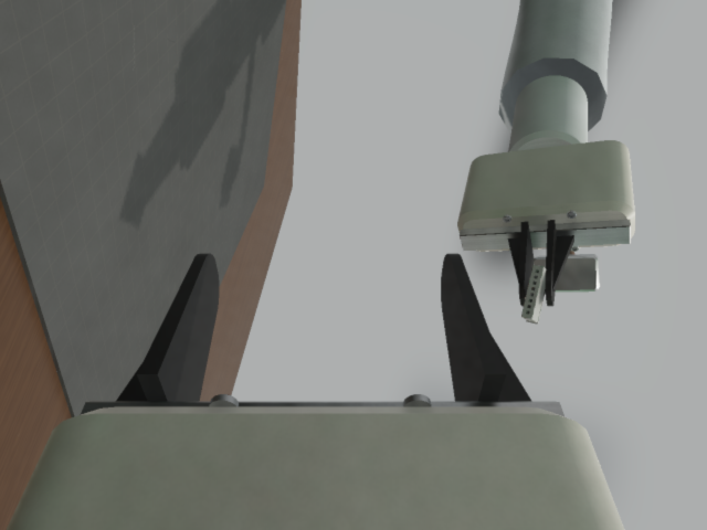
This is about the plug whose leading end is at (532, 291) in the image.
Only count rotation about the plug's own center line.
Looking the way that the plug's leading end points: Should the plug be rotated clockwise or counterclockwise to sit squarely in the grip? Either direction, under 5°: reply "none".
clockwise
